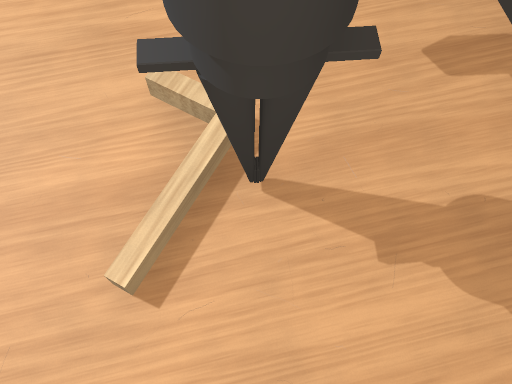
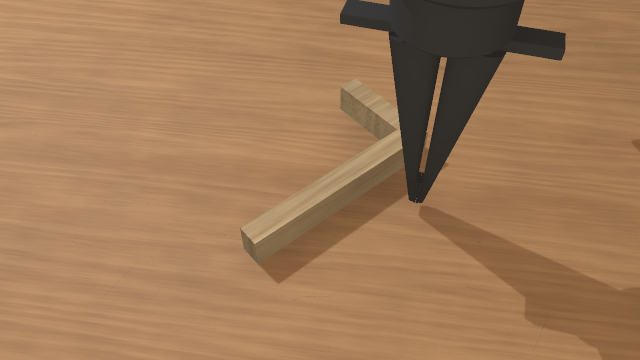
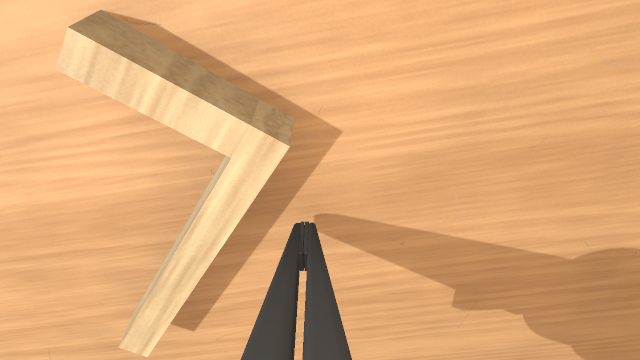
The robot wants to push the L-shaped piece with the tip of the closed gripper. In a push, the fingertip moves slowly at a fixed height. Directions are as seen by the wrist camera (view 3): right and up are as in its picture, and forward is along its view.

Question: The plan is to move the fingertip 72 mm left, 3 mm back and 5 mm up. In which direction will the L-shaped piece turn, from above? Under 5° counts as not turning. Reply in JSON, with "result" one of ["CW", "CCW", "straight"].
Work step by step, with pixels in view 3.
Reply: The push goes from (305, 230) to (125, 218).
In view 3, it goes mostly left.
The center of mass is at (188, 208).
The push's line passes below the center of mass.
Pushing left, below the center of mass, turns it clockwise.
Answer: {"result": "CW"}
